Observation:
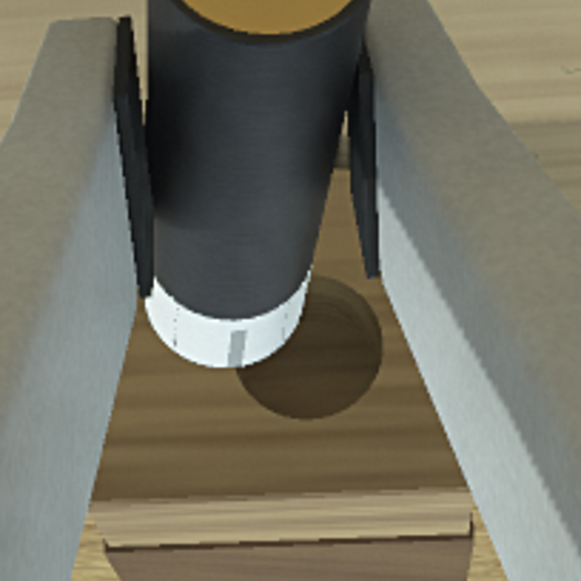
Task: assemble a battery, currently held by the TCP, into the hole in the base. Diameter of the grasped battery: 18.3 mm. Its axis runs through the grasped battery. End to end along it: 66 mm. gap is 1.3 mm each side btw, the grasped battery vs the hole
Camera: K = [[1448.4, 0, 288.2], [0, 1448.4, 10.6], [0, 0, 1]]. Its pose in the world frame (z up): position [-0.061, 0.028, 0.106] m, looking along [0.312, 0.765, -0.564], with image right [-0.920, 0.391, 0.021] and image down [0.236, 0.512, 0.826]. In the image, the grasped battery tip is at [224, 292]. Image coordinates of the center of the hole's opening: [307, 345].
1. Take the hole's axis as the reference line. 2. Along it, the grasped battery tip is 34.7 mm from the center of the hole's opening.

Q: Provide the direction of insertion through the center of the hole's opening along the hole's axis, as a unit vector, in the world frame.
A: [0.34, 0.94, 0.00]
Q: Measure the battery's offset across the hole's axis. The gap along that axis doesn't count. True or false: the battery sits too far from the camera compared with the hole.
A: False
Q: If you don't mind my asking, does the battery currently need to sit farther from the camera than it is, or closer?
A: farther
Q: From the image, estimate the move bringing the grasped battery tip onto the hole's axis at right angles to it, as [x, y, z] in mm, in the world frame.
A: [-7.7, 2.8, -6.8]
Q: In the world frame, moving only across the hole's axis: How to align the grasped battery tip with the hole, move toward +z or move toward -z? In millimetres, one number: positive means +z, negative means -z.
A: -7
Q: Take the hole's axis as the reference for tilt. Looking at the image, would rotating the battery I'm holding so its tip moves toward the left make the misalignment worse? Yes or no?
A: Yes
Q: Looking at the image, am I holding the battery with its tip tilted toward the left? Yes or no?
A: Yes
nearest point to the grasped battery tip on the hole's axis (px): [294, 235]
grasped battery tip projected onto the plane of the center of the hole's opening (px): [247, 396]
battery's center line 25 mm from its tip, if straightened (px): [201, 193]
